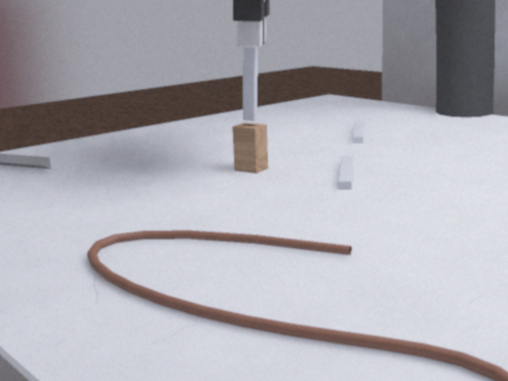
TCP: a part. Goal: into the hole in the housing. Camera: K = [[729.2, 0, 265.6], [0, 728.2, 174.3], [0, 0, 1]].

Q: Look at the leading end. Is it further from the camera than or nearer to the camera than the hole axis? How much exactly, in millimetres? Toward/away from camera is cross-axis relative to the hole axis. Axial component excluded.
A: Hard to tell from this view: somewhere between 9.0 mm nearer and 11.0 mm further. A closer look or another angle would help.
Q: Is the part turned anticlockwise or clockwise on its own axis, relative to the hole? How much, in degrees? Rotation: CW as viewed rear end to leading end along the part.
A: Unclear from this view: probably between 8° clockwise and 29° anticlockwise. A closer look or another angle would help.
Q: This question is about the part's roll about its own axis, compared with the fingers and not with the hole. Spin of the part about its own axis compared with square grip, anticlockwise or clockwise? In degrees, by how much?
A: Unclear from this view: probably between 34° clockwise and 4° anticlockwise. I'd look again from closer, or from another side.
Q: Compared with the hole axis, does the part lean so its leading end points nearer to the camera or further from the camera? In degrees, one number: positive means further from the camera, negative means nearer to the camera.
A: +3
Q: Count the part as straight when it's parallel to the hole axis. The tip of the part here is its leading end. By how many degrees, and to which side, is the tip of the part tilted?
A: 3° to the left
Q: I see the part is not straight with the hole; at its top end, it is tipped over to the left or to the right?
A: It is tipped to the right.
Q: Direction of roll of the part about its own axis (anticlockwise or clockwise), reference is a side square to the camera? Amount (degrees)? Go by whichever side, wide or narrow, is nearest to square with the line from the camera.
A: Hard to tell from this view: probably between 47° clockwise and 9° clockwise. A closer look or another angle would help.
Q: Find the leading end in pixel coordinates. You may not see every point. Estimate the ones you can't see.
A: (249, 119)
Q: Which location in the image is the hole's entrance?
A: (249, 125)
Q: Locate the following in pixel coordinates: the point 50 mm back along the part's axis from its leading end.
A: (250, 64)
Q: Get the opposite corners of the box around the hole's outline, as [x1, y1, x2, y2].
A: [241, 123, 257, 126]
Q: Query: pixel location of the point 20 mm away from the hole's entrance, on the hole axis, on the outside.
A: (248, 103)
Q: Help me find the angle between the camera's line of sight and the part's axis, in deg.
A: 76°
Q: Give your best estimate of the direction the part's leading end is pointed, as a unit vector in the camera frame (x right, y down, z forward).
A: [-0.01, 0.95, 0.31]
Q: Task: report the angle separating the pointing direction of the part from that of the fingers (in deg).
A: 0°
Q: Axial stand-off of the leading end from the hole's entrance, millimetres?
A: 4.6 mm
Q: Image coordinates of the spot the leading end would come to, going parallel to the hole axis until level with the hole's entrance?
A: (250, 124)
